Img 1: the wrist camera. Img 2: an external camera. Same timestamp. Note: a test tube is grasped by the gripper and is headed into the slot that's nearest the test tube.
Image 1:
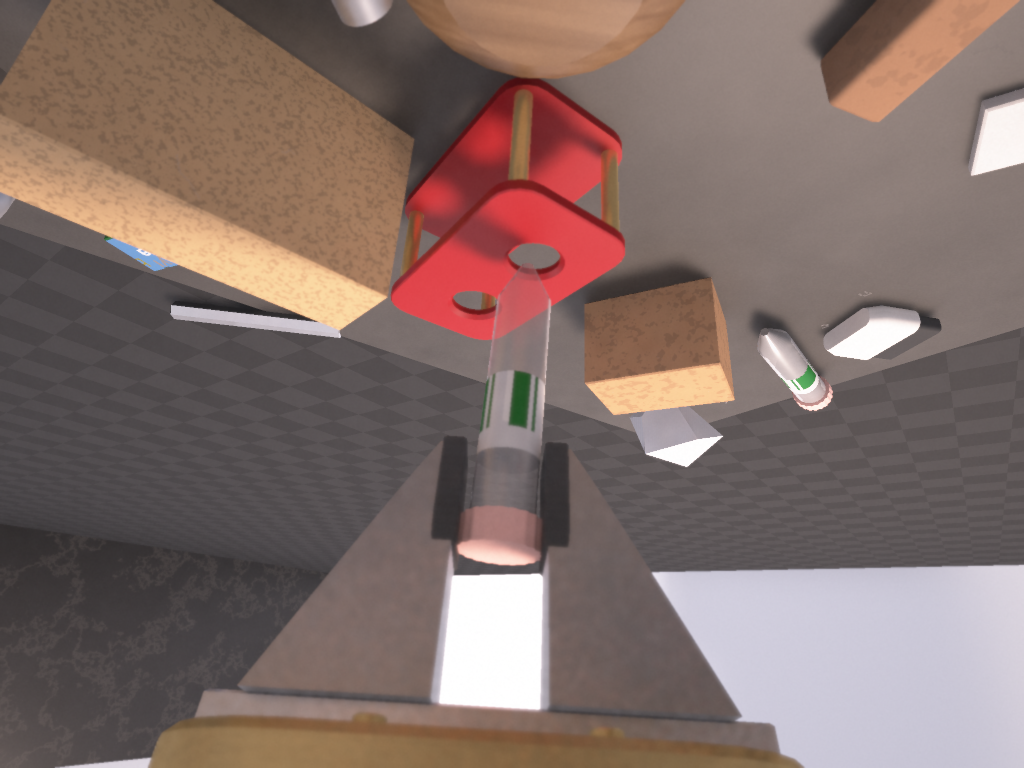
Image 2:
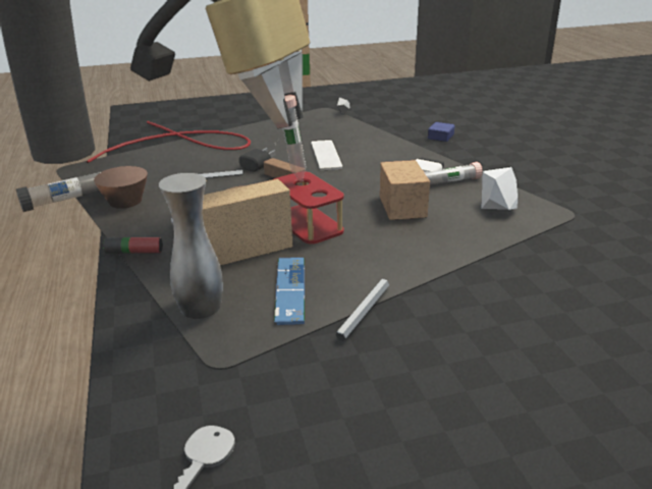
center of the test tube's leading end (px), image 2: (300, 181)
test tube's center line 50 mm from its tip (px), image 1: (511, 422)
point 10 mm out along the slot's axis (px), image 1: (532, 292)
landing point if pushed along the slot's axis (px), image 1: (527, 262)

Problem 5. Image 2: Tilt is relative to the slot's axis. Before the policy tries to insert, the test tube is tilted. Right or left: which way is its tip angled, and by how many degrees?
Right, 8 degrees

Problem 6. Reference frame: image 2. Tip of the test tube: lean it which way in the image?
Left
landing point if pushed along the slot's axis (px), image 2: (300, 182)
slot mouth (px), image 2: (301, 182)

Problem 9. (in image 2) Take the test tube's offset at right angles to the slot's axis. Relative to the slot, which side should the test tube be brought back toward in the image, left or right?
Right

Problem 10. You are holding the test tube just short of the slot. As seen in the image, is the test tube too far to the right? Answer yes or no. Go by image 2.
No
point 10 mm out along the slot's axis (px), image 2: (301, 172)
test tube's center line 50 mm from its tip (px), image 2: (291, 131)

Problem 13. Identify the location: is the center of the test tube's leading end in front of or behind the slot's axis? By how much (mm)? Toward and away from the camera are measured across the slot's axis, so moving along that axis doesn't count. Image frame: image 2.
in front, 1.5 mm

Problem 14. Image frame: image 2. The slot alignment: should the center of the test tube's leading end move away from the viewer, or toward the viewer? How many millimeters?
away, 1.5 mm

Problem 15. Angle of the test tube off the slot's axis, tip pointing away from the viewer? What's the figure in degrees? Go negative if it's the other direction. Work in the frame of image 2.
-1
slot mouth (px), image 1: (533, 262)
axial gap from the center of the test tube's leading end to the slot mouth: 1.7 mm
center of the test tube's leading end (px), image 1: (527, 267)

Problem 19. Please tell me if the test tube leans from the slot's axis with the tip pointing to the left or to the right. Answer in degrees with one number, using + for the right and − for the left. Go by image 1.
2

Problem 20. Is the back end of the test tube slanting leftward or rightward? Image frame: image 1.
It slants leftward.
